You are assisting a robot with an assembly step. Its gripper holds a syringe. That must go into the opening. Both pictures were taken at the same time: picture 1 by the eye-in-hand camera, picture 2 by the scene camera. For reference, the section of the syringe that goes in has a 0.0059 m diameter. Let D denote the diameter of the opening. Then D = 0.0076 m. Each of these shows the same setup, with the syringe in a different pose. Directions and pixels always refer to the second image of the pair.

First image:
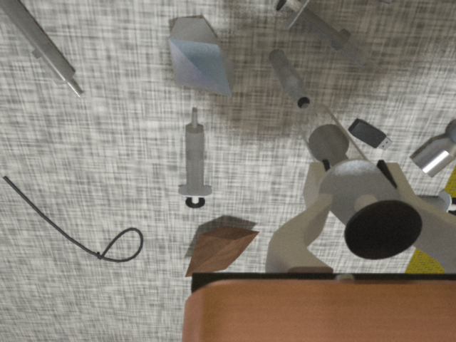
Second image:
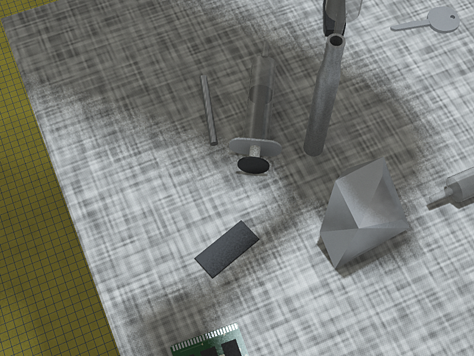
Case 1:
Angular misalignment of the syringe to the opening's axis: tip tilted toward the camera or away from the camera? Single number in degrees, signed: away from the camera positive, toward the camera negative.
-0.1

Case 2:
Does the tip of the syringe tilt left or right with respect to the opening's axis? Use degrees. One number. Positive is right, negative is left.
0.5

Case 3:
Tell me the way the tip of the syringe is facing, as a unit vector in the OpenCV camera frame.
[0.00, 0.46, 0.89]

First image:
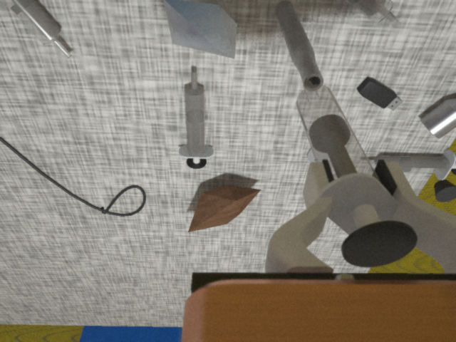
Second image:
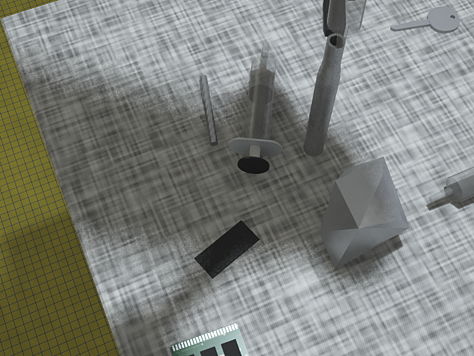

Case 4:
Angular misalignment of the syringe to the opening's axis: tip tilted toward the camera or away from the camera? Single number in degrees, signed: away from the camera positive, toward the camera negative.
-0.1

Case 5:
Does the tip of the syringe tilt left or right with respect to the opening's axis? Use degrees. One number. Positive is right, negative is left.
1.8

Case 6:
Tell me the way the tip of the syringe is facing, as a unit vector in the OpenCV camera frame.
[0.02, 0.47, 0.88]
